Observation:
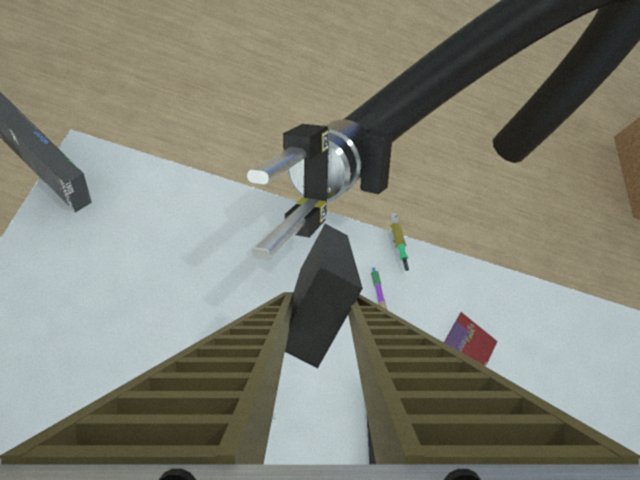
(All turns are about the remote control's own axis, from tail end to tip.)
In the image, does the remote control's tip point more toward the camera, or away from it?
away
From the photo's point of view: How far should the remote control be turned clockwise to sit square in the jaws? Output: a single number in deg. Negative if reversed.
-28
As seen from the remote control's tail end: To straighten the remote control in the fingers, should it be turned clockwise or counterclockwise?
counterclockwise
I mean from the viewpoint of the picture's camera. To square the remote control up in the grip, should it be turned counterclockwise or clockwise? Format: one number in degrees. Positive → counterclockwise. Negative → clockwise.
28
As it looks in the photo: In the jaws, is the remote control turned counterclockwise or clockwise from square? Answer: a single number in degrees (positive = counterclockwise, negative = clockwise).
-28
